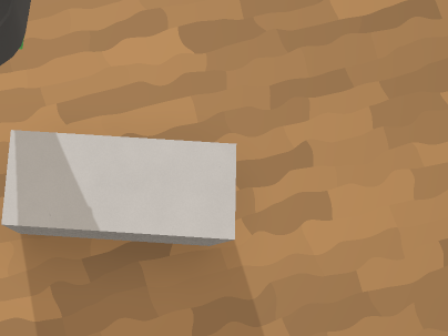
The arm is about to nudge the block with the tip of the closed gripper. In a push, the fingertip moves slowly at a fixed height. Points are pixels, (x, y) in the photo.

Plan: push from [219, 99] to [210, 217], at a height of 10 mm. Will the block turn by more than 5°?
Yes
